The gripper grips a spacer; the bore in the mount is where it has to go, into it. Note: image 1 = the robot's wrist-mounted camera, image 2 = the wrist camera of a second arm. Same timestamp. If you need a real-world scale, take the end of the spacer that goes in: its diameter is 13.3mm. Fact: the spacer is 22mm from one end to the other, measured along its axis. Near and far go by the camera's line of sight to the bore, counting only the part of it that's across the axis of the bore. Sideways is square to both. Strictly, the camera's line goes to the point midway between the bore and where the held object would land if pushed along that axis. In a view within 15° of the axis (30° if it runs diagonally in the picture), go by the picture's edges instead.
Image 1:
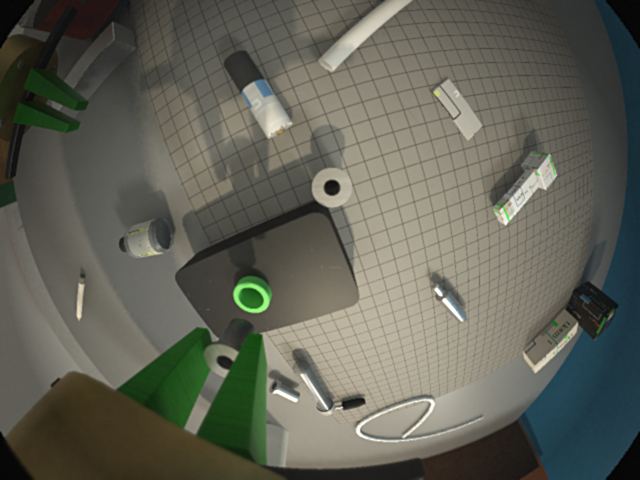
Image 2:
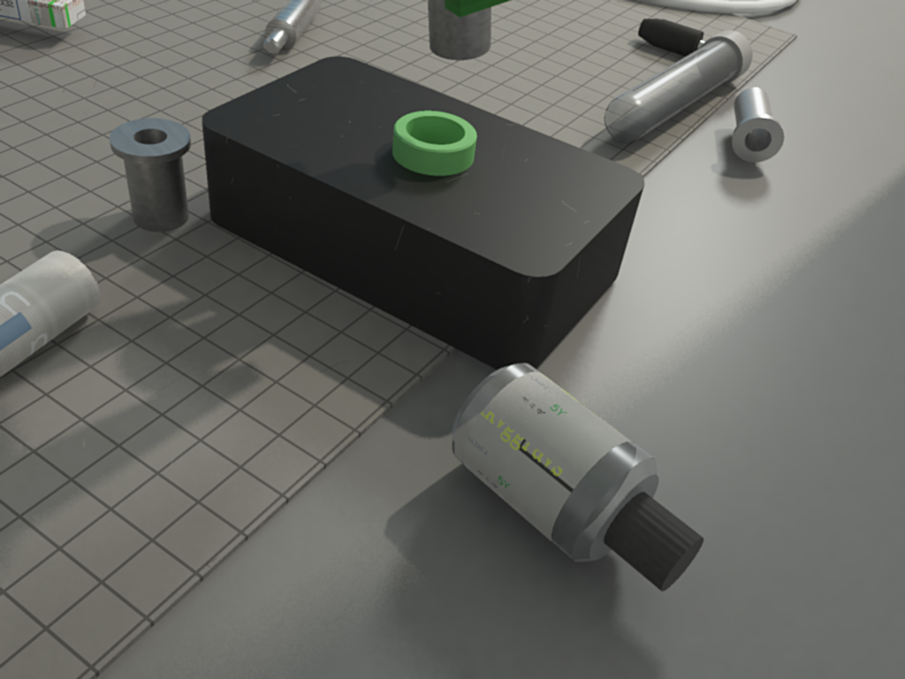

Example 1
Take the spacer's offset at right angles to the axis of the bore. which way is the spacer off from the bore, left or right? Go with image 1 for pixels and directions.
right
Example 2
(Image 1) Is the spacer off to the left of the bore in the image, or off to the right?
It's off to the right.
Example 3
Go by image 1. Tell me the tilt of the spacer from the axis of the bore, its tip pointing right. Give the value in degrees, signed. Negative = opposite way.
+3
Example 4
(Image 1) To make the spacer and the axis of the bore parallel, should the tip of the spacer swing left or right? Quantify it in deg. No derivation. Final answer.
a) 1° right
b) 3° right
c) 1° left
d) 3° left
d
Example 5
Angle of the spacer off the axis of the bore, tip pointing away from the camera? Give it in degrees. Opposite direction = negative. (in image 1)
+8
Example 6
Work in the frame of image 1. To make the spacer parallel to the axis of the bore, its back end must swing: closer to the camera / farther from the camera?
farther
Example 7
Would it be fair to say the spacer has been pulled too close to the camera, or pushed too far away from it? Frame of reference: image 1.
pushed
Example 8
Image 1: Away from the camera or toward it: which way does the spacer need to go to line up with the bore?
toward
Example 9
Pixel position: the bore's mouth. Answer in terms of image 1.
x=250, y=298
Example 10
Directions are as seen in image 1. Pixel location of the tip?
x=241, y=330
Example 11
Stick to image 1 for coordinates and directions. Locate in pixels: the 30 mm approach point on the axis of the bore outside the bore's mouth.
x=232, y=340
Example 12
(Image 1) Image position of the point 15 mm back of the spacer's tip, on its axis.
x=231, y=351
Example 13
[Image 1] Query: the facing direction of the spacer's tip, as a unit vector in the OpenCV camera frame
[0.00, -0.22, 0.98]
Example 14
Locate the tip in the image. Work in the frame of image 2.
x=460, y=45
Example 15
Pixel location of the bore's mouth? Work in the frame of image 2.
x=435, y=129
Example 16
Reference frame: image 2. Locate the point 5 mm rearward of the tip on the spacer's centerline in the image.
x=459, y=23
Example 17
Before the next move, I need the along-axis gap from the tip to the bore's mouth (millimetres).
19.2
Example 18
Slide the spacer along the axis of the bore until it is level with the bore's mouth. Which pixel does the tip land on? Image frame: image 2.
x=450, y=126
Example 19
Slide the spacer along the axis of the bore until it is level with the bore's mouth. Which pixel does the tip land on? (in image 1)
x=252, y=305
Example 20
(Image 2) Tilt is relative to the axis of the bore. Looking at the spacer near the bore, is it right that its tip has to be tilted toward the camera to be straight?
Yes
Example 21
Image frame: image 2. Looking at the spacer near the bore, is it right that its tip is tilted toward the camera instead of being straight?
No
